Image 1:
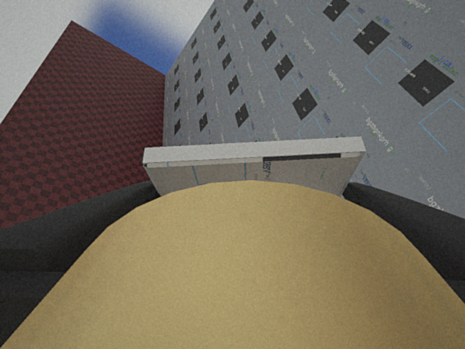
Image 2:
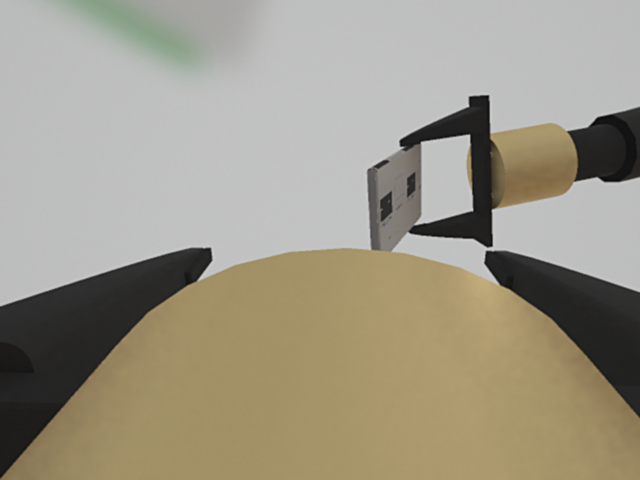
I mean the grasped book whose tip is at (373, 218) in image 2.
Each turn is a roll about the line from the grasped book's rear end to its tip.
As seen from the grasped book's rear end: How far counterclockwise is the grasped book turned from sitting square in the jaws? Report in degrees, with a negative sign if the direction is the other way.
4
